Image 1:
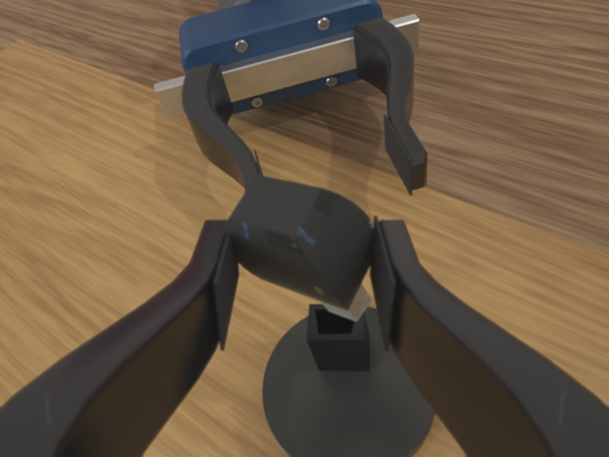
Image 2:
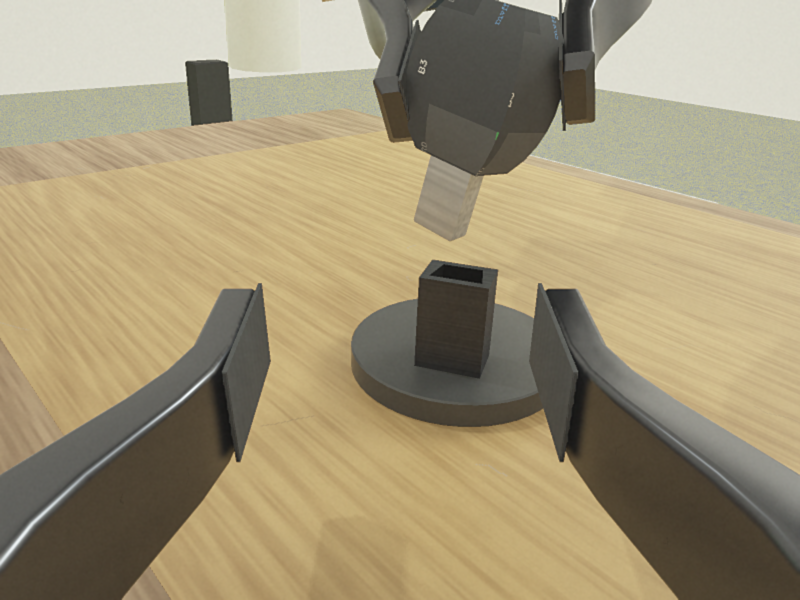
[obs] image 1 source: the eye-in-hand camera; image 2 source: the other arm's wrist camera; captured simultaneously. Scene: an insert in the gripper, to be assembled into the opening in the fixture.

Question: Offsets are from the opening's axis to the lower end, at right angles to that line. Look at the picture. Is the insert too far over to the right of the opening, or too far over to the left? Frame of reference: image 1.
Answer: right

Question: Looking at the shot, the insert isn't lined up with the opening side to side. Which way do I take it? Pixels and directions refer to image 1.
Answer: Left

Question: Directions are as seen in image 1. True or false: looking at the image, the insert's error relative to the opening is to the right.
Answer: True

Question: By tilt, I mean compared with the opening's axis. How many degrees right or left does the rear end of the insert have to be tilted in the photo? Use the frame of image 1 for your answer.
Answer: 12° right.

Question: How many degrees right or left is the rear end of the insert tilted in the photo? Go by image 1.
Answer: 12° left.

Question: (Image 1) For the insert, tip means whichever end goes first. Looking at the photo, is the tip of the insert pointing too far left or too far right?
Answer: It's pointing too far right.

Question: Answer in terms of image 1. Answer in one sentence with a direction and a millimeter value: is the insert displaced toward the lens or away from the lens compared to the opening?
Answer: It is displaced 1.6 mm toward the lens.

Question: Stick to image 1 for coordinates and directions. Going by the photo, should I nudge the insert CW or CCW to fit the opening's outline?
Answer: Nudge it 26° CCW.

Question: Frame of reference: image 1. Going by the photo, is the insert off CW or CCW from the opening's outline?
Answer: It's off 26° CW.
